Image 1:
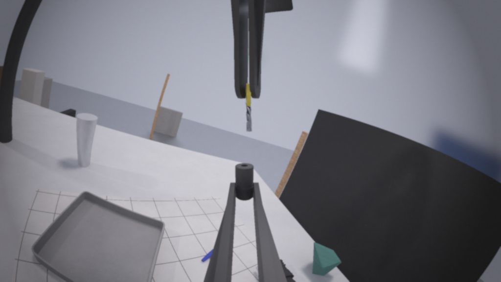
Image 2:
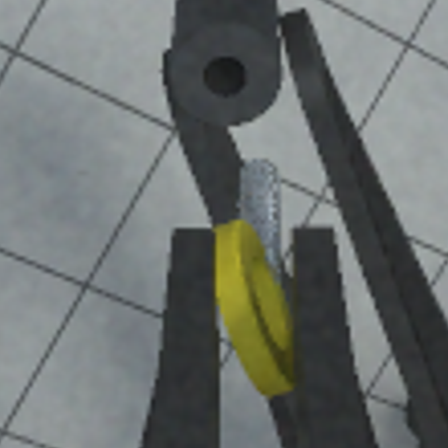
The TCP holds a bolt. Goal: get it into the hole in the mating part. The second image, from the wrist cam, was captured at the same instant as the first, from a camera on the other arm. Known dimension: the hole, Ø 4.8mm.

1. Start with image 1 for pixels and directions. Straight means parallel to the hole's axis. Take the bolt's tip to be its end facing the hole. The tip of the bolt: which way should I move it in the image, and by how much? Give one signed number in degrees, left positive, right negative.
1.8°

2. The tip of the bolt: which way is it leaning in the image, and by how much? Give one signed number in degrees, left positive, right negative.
-1.8°

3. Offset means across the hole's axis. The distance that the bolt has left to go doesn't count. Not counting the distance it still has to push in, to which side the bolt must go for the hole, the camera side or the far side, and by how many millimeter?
To the far side, 1 mm.

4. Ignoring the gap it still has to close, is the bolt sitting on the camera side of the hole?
Yes

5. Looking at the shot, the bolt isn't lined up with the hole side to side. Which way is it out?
Right
